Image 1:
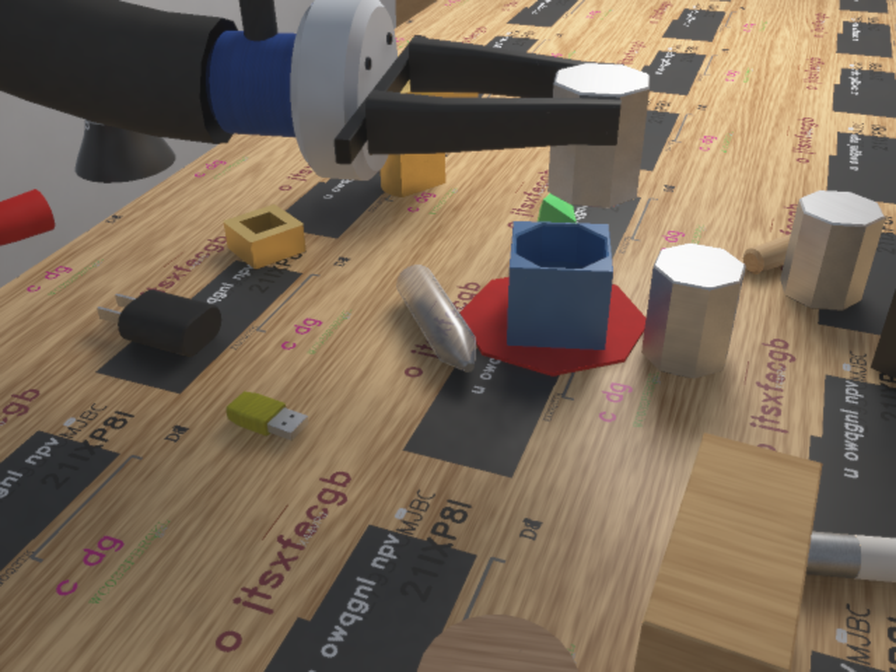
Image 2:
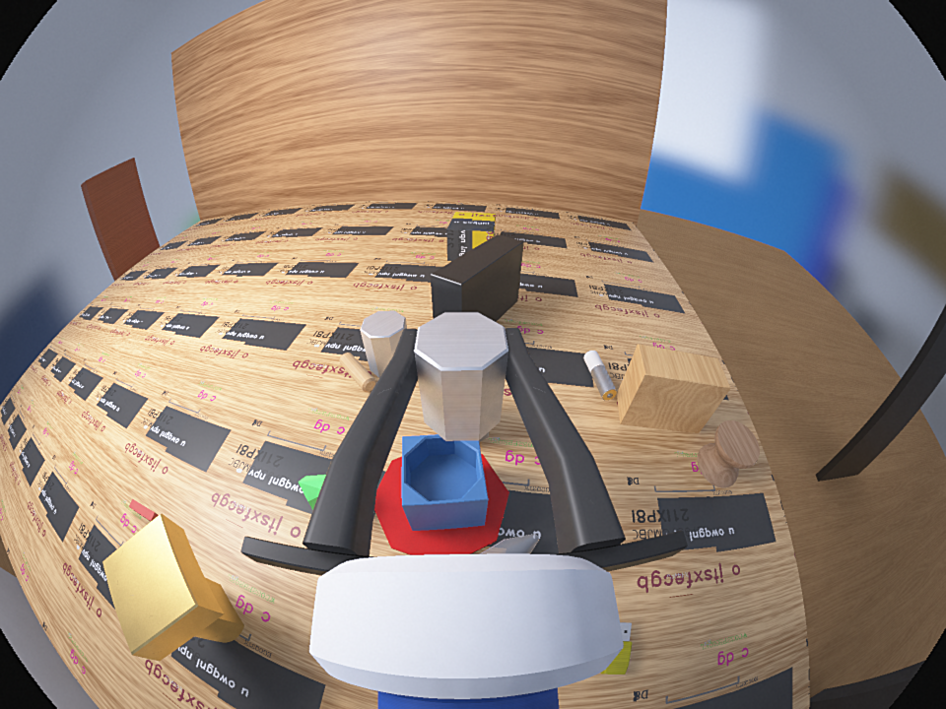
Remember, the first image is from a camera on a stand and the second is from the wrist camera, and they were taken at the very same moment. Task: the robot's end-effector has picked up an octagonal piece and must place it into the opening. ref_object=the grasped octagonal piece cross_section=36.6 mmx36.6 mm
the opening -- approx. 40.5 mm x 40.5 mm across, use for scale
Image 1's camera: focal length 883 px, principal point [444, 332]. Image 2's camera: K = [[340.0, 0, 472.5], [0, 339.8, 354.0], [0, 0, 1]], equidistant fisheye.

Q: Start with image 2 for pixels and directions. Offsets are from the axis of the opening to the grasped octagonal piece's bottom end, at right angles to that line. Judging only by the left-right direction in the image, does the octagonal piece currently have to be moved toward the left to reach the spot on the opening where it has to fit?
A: Yes

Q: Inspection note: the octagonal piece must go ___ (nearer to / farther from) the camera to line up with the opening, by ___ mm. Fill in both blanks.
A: Nearer to, 11.6 mm
